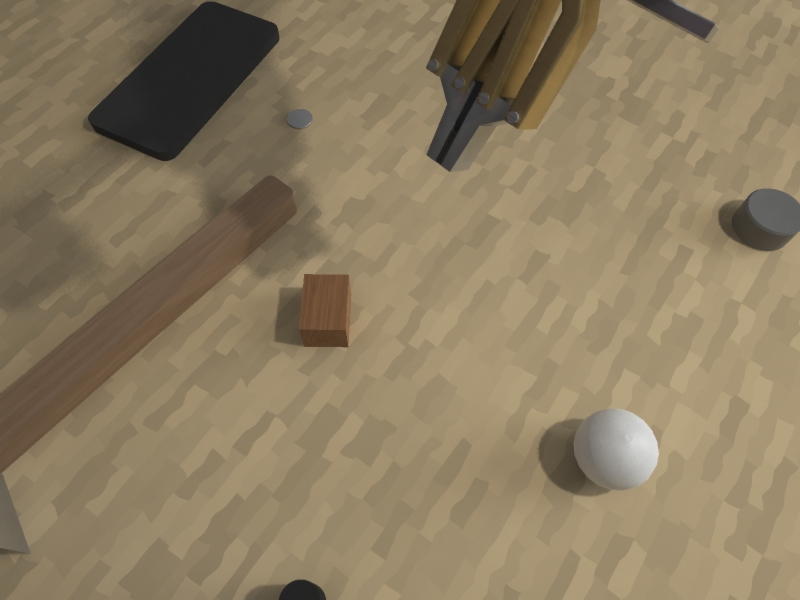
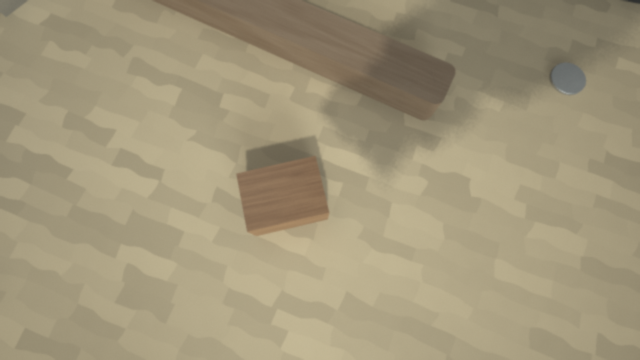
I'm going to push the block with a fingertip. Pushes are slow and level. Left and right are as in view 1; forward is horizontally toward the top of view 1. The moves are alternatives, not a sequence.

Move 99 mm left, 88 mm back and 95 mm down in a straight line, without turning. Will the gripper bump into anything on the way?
No.

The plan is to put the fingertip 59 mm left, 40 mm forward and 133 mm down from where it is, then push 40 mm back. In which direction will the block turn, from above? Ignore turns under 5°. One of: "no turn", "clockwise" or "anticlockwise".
clockwise

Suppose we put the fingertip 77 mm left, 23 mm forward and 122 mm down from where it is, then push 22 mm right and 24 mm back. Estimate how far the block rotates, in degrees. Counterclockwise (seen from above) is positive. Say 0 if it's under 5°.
-34

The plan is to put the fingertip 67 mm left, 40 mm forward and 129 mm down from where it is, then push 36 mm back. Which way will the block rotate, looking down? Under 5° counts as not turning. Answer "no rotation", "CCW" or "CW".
no rotation

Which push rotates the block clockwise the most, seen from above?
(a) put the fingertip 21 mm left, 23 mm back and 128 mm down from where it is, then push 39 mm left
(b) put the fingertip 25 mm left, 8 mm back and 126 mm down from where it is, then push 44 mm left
(a)
